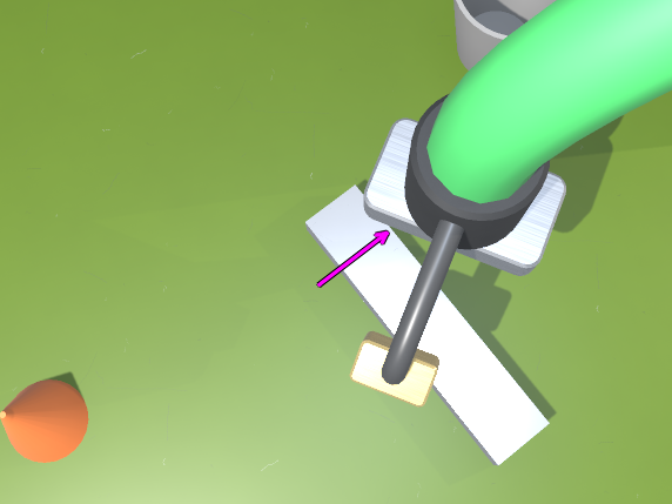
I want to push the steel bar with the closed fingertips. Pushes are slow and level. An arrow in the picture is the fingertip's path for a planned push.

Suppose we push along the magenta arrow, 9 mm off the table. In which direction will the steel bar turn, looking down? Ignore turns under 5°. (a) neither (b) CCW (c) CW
c
